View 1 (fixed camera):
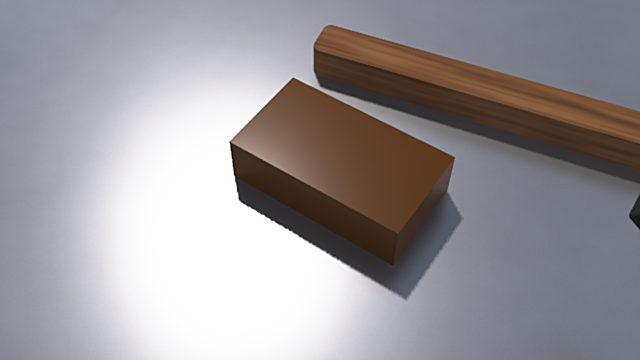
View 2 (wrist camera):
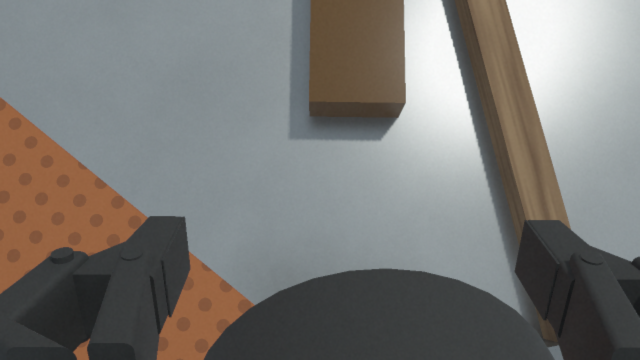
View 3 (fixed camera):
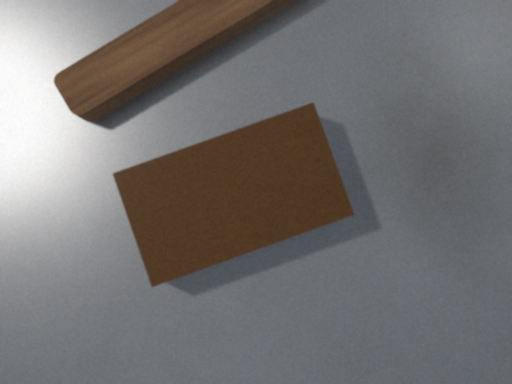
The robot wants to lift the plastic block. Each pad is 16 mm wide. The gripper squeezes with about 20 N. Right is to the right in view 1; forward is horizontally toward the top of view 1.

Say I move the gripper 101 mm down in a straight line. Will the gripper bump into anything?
No.
